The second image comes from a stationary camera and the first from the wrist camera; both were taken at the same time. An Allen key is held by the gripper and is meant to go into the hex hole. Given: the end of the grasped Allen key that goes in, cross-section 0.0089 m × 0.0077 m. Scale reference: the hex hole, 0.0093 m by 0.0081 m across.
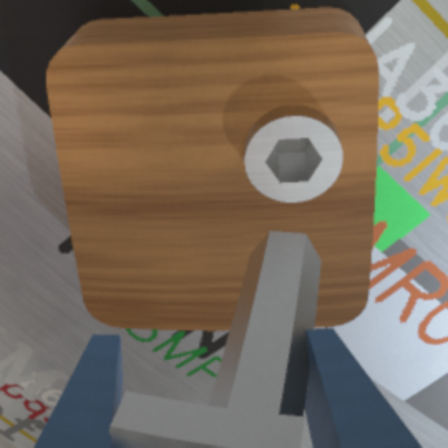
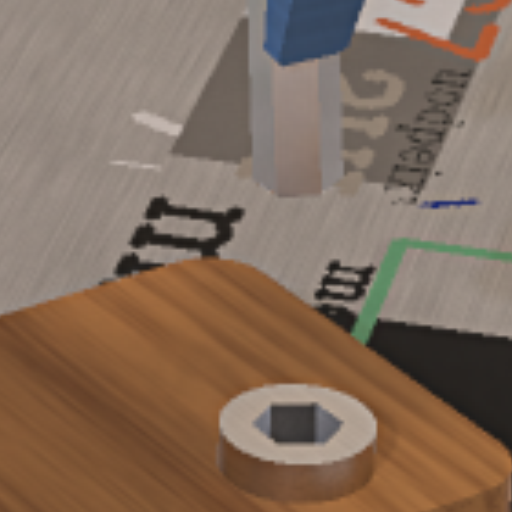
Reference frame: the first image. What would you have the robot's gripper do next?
Tilt the Allen key's back end 6.9° right, pivoting on its tip. Roll it 4.5° counterclockwise, as seen from its back end. Move the Allen key 2.0 mm right. Then slide it straight in.

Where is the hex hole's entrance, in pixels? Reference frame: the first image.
[293, 160]

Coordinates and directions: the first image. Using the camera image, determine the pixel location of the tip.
[286, 254]

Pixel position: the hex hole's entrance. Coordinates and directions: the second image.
[298, 423]

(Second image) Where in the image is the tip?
[298, 183]

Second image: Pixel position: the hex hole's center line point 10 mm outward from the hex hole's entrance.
[301, 336]

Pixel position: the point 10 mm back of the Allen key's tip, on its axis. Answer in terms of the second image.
[295, 88]

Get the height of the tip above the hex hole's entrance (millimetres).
26.1 mm

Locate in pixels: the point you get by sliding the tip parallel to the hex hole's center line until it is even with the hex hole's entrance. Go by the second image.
[288, 414]

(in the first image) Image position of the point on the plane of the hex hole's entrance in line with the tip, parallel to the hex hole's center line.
[281, 159]

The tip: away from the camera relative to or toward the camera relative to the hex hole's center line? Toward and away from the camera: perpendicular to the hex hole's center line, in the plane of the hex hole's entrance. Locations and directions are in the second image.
Away

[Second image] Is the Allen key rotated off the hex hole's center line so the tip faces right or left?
Right

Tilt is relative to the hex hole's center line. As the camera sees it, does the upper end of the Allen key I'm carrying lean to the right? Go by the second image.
No
